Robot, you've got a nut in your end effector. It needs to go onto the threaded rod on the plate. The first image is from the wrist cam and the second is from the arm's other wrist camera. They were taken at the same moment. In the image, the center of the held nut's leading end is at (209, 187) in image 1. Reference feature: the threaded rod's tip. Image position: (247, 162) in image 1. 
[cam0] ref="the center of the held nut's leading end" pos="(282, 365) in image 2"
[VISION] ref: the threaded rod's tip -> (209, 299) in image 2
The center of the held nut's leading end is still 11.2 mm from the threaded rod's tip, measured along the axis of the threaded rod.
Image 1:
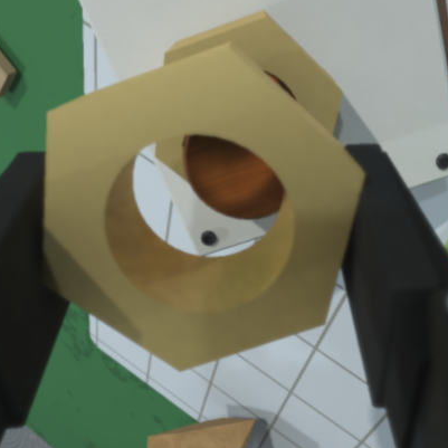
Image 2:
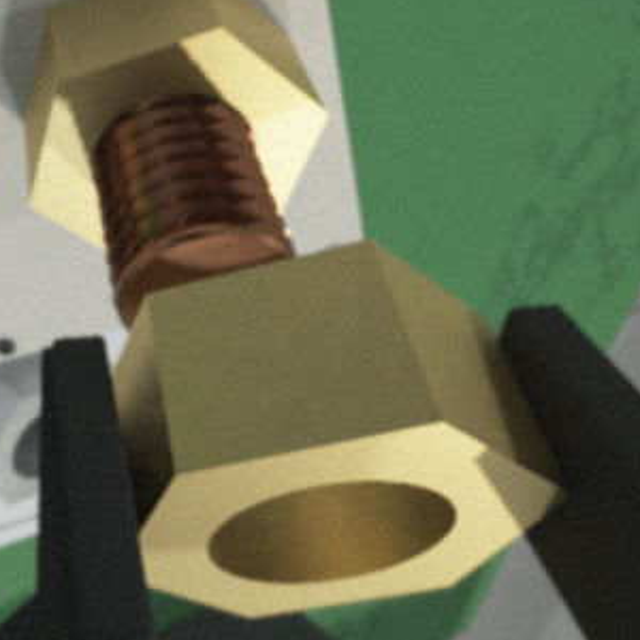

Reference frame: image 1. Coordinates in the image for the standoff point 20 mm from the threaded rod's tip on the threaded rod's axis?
(247, 203)

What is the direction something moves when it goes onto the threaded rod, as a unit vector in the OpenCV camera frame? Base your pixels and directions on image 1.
[-0.08, -0.50, 0.87]

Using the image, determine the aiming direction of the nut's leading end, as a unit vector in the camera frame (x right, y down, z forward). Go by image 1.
[-0.09, -0.43, 0.90]

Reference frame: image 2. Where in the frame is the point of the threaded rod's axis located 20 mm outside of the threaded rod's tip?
(245, 437)

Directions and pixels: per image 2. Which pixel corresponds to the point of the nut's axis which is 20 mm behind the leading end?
(328, 533)

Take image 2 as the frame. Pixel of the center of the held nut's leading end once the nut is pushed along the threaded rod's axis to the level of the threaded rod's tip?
(259, 293)

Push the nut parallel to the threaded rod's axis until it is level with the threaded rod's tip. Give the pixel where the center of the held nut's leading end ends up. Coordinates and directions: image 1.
(213, 166)

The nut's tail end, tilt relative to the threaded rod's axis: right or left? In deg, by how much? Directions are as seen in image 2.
left, 2°

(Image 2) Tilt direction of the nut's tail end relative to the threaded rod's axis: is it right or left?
left

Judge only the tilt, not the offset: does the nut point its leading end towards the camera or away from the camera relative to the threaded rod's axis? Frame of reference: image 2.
towards

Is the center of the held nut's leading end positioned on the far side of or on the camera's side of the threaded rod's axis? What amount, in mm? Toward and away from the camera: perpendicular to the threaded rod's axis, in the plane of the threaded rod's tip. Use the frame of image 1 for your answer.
far side, 1.4 mm

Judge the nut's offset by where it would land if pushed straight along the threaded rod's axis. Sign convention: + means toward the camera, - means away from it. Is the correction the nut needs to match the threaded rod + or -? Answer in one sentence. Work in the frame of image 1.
The correction is +.
